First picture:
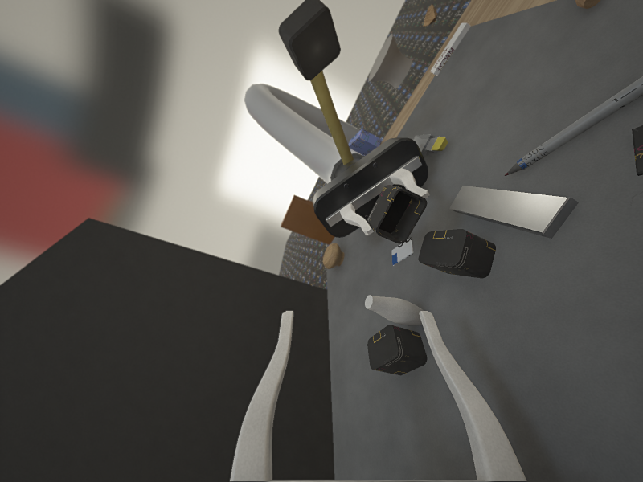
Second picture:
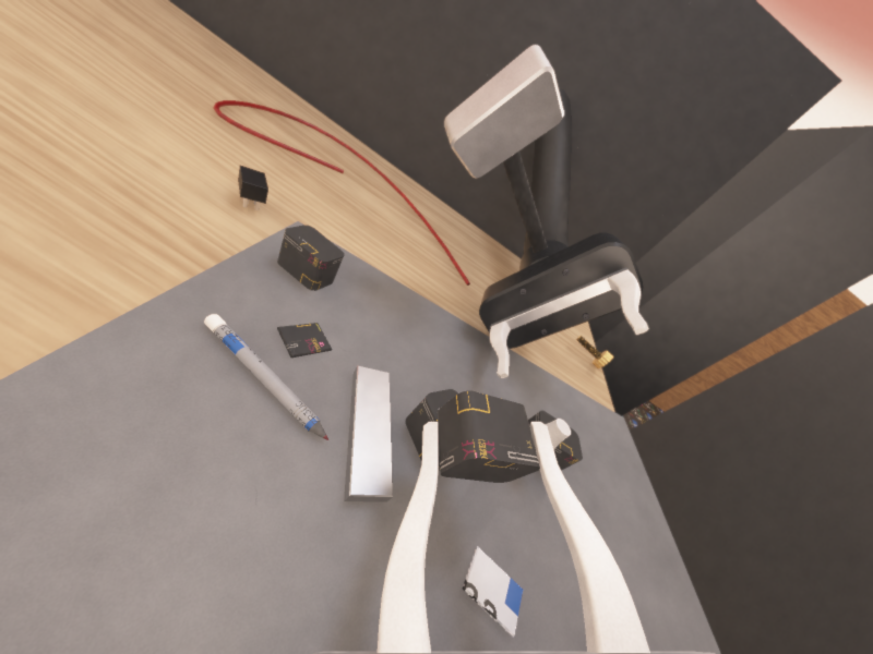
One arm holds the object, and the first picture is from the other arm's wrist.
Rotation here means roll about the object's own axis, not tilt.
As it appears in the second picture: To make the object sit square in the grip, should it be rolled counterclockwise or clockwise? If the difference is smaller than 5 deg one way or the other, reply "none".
counterclockwise

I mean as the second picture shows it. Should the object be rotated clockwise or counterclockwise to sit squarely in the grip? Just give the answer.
counterclockwise

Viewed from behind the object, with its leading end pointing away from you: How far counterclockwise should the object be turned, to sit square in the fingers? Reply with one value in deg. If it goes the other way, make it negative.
+31

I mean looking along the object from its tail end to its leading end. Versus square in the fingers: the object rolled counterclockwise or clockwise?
clockwise
